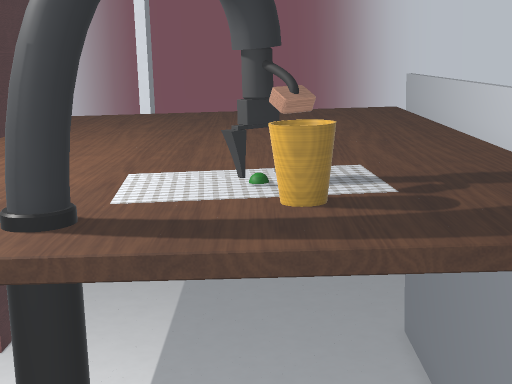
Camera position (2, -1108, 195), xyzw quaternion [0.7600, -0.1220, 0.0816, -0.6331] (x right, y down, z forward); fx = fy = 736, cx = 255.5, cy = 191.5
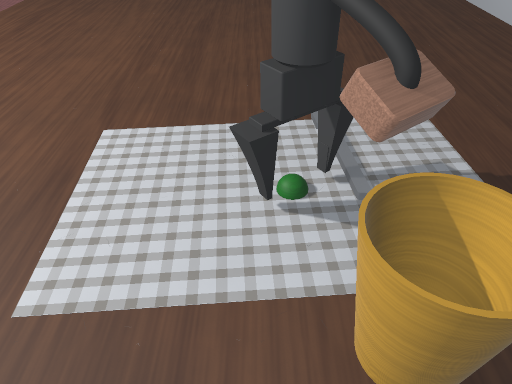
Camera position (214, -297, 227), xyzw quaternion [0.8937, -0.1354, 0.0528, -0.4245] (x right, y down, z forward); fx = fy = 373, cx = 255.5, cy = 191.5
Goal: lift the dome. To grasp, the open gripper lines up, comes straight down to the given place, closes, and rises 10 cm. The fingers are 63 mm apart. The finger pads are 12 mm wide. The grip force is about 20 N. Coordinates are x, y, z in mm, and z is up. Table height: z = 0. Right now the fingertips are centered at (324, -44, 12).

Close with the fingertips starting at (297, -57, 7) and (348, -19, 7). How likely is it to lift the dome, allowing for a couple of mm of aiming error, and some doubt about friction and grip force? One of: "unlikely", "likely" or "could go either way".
could go either way
